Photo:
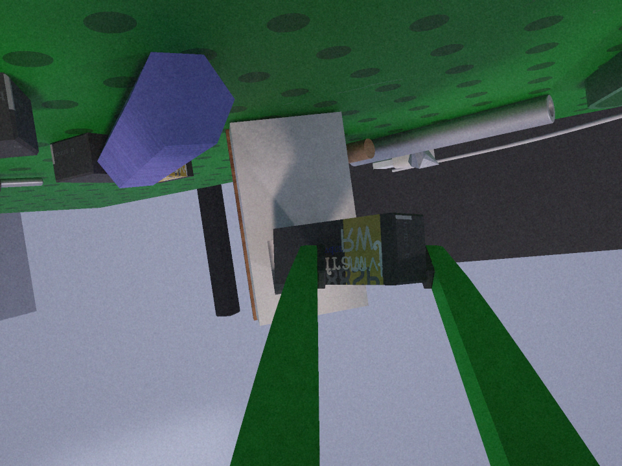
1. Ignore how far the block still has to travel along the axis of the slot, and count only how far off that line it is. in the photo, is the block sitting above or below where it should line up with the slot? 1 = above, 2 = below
1
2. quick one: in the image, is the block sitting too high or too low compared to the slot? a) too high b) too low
a
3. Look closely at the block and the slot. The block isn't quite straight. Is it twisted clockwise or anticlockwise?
clockwise
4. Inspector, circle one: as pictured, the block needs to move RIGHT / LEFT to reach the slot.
Right
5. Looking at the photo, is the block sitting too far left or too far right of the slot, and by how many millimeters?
Too far left, 2 mm
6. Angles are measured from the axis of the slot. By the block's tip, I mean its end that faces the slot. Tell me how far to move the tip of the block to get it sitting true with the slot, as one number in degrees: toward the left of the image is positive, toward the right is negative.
-31°
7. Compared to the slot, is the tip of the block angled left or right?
Left.
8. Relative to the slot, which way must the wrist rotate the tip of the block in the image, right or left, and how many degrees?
Right, 31 degrees
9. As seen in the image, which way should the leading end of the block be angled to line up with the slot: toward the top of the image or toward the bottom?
top
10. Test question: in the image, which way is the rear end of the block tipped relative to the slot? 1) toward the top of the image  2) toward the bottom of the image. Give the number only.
1
